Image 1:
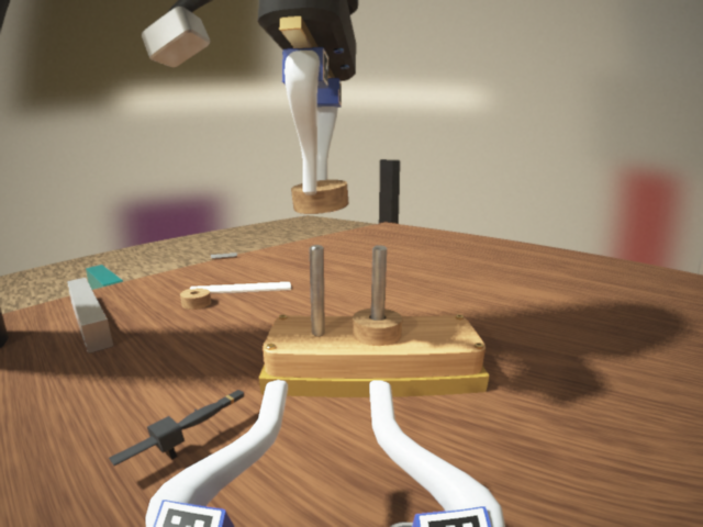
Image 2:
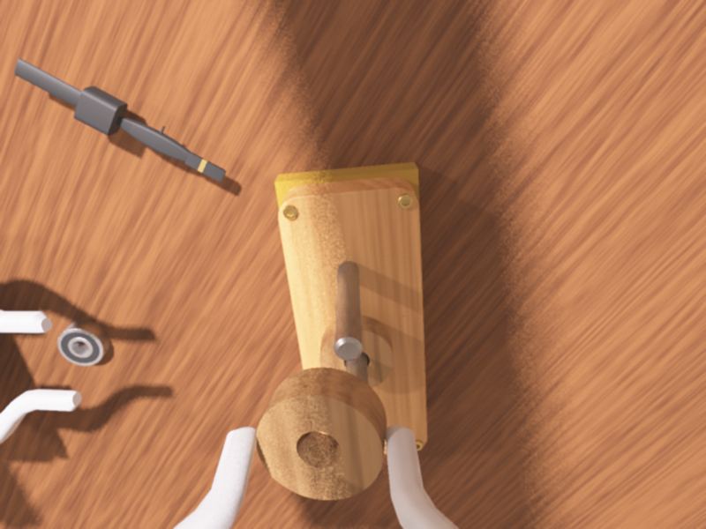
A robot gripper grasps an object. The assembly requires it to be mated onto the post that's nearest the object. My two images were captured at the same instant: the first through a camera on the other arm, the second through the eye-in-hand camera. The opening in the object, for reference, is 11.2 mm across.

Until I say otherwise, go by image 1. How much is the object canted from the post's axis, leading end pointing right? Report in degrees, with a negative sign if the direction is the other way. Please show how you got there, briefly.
Leading end at [321, 206]
10 mm back along its center line: [319, 189]
If it were straight, that would be at [321, 189]
The difference has a component of 1.8 px left
At about 1.76 px/mm, that's 1.8 / 1.76 = 1.0 mm
Its back end leans asin(1.0 / 10) = 6° that way, so its leading end points right
Answer: +6
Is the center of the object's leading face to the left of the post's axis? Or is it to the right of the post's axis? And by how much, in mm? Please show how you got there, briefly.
Leading end at [321, 206], post at [316, 246]
Gap along the axis ≈ 24.7 mm
Pushed straight on, it lands at [321, 248]
Its miss has a component of 5.1 px right
Scale that way ≈ 1.68 px/mm
Offset = 5.1 / 1.68 = 3.0 mm
Answer: Right, 3.0 mm
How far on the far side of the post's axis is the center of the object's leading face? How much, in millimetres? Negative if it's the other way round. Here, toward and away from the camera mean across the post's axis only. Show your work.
Image 1: leading end at [321, 206], post at [316, 246]
Image 2: leading end at [327, 417], post at [348, 351]
Let g be the gap along the axis, d the offset away from image 1's camera, and s the offset to the right in image 1
s ≈ 3.0 mm
In image 1 it looks 22.8 mm out along the axis: 0.98 g + 0.22 d = 22.8
In image 2 it looks -5.5 mm across the axis (right is positive): 0.98 d + 0.18 s = -5.5
Solving: g = 24.6 mm, d = -6.2 mm
Answer: -6.2
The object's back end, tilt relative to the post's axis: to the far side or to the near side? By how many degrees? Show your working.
If it were straight, the object would be seen about 84° from end-on
It's seen about 76° from end-on
Its back end leans 84 - 76 = 8° to the near side, so its leading end points to the far side
Answer: Near side, 8°
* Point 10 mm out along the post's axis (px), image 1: [316, 229]
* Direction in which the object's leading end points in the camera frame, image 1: [0.08, 0.91, 0.40]
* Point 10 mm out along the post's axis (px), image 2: [348, 371]
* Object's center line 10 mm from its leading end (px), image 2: [320, 443]
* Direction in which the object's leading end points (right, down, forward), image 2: [0.14, -0.35, 0.93]
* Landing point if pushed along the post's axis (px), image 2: [330, 362]
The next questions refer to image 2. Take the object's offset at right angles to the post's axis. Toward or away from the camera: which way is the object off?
Away from the camera
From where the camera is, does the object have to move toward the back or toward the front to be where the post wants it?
front
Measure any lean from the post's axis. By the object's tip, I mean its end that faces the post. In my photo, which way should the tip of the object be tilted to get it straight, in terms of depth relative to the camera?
Toward the camera
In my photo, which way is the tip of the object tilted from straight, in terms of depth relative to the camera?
Away from the camera
